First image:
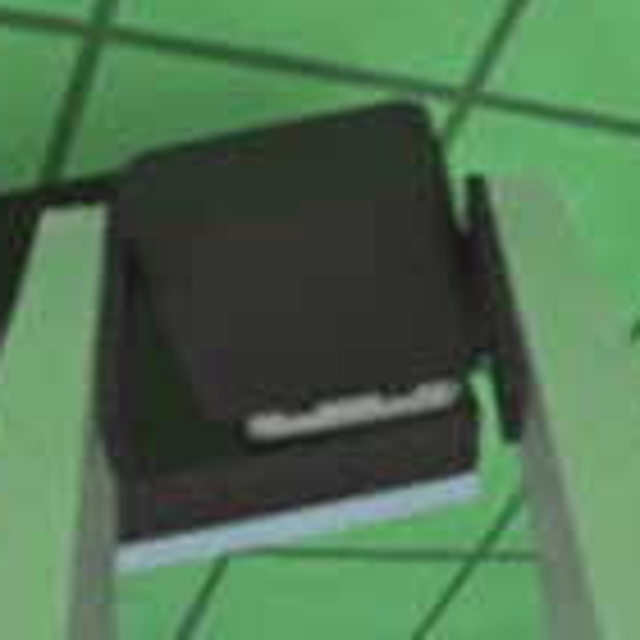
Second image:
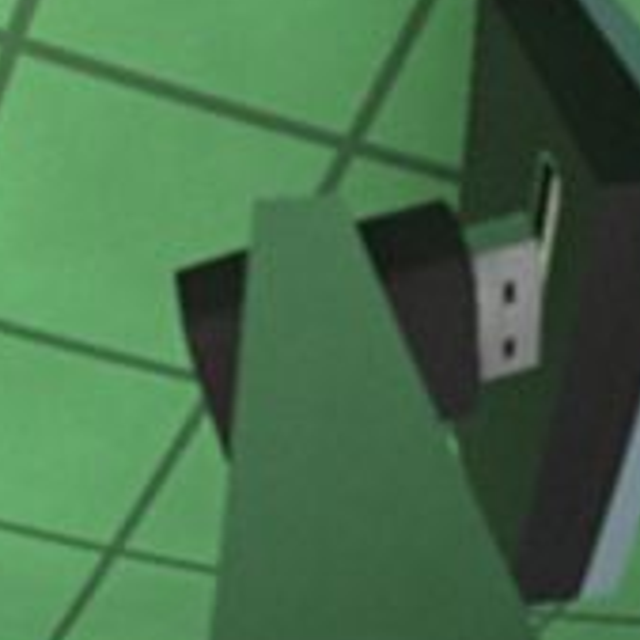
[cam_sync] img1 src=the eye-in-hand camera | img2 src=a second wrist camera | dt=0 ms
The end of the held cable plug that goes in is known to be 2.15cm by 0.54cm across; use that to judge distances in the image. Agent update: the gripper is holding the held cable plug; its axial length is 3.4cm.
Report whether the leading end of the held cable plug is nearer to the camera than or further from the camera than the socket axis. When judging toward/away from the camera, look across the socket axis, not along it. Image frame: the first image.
Nearer
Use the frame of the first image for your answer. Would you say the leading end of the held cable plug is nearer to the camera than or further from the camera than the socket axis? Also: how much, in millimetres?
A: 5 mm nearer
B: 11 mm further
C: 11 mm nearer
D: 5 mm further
C
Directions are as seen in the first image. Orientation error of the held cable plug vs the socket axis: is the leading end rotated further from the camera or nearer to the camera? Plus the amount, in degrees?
5° further
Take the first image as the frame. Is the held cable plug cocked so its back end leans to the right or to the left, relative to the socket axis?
Left
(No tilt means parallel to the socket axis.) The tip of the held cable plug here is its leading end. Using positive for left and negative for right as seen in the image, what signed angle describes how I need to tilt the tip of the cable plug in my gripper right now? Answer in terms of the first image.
10°
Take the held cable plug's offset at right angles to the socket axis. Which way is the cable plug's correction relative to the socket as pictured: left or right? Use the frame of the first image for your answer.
Left
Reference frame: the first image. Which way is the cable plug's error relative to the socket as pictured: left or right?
Right
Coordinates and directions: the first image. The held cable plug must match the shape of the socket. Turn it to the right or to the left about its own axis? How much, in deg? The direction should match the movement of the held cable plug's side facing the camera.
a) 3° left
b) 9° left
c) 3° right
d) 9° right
d
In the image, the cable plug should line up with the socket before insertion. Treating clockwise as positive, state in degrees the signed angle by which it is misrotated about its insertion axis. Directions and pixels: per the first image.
+9°
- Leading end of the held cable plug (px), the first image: x=353, y=399
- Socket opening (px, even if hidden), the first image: x=288, y=349
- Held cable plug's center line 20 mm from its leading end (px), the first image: x=310, y=275
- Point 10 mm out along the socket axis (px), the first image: x=283, y=285
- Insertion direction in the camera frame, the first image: [0.03, 0.69, 0.72]
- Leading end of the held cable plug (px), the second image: x=532, y=291
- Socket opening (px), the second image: x=539, y=244
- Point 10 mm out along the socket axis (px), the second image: x=453, y=254
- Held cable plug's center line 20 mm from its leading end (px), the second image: x=341, y=344
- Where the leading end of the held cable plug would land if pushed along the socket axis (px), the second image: x=577, y=286
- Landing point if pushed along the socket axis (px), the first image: x=354, y=429
